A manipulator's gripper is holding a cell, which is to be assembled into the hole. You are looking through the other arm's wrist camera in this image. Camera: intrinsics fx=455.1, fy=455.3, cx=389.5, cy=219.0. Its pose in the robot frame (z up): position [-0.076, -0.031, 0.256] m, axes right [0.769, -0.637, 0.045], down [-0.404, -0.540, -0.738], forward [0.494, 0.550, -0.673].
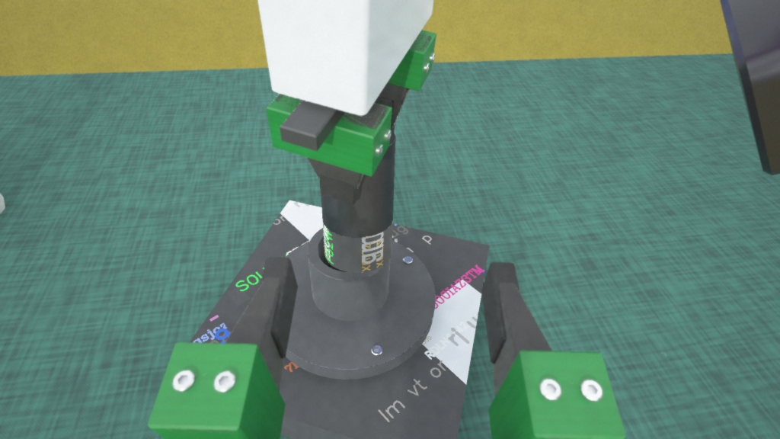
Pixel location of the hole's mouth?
[349, 247]
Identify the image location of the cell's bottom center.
[358, 251]
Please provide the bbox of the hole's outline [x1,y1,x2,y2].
[317, 226, 381, 271]
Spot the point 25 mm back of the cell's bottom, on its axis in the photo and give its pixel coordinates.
[357, 208]
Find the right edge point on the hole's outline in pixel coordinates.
[381, 247]
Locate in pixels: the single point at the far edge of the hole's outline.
[349, 226]
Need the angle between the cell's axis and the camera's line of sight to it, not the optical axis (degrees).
52.8 degrees
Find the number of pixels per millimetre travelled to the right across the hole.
1.8
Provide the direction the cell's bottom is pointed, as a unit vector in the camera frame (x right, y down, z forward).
[-0.02, 0.84, 0.55]
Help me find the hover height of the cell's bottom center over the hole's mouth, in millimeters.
20.8 mm
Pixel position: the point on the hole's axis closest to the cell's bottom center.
[348, 220]
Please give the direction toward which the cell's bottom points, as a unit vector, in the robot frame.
[-0.09, -0.14, -0.99]
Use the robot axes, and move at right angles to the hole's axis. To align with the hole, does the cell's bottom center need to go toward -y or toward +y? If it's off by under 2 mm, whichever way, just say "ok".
+y
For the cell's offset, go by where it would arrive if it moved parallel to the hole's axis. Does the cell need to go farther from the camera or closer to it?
Farther from the camera, by 22.8 mm.
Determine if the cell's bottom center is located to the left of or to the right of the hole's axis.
right
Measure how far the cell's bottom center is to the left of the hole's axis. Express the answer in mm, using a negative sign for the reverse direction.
-4.6
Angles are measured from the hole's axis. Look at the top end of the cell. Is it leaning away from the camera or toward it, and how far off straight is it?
Away from the camera, 9.3 degrees
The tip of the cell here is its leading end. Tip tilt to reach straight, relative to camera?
9.3° away from the camera.
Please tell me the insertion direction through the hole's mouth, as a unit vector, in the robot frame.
[0.00, 0.00, -1.00]
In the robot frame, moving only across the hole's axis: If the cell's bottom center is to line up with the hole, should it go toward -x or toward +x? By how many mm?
+x, 9.6 mm
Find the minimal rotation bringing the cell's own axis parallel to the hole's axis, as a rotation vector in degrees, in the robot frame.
[8, -5, 0]
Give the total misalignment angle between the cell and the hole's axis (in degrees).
9.3 degrees
